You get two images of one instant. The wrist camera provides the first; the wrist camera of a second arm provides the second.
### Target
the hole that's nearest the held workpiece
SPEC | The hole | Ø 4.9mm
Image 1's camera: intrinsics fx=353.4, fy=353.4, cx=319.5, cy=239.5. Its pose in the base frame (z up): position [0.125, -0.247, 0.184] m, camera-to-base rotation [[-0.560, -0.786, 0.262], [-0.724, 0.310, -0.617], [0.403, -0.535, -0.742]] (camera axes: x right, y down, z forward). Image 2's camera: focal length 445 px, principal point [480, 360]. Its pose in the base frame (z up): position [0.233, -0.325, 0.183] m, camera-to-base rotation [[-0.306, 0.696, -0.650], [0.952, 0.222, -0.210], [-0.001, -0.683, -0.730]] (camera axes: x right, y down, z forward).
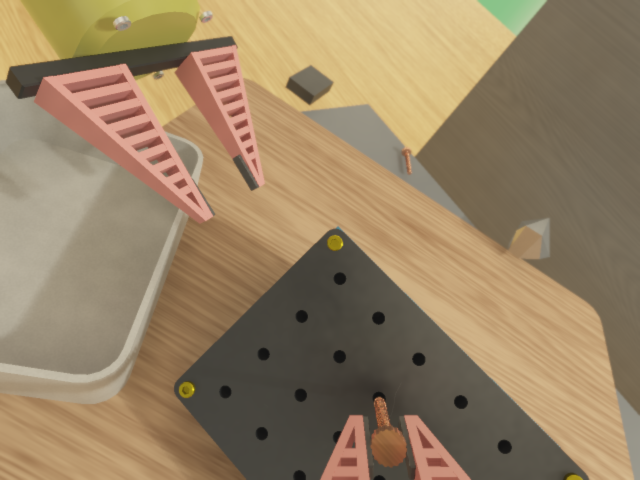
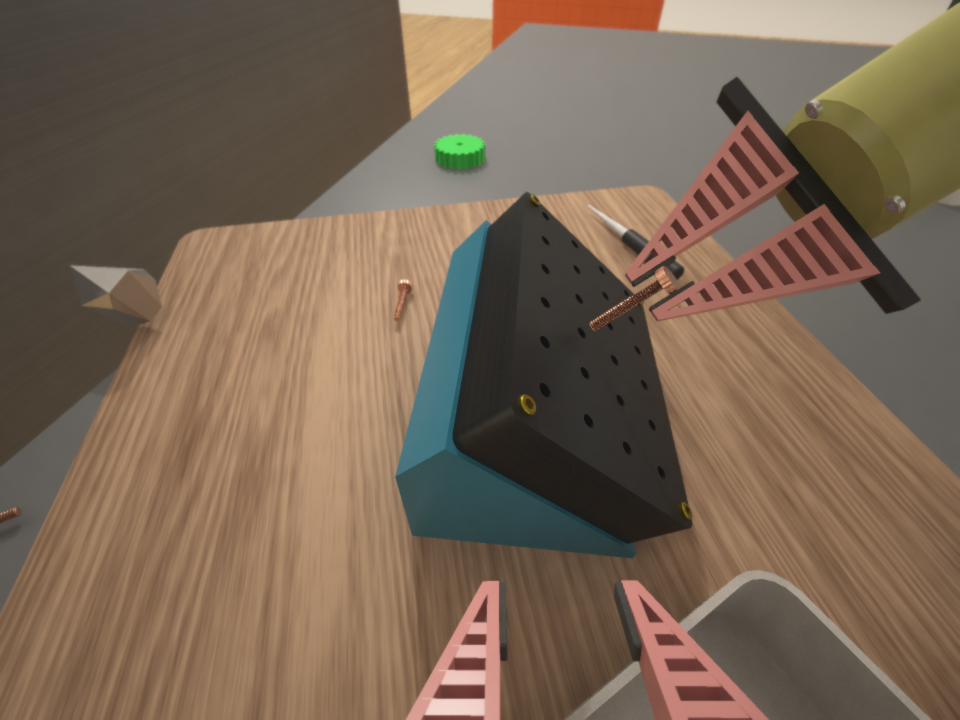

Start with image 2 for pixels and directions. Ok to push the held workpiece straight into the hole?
Yes. It's lined up and straight, so slide it straight in.
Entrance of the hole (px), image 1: [379, 398]
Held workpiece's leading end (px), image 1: [379, 402]
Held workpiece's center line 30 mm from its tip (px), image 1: [387, 443]
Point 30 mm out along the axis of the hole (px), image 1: [386, 435]
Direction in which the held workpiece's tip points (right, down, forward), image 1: [0.09, 0.09, 0.99]
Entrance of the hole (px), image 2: [581, 332]
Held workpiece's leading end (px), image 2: [592, 326]
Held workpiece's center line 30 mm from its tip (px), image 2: [663, 282]
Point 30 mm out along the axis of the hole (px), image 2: [650, 290]
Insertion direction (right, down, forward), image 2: [-0.66, 0.46, 0.59]
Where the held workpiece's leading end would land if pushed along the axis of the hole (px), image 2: [581, 333]
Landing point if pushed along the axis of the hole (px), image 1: [378, 397]

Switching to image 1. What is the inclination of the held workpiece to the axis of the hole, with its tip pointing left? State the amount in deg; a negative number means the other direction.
0
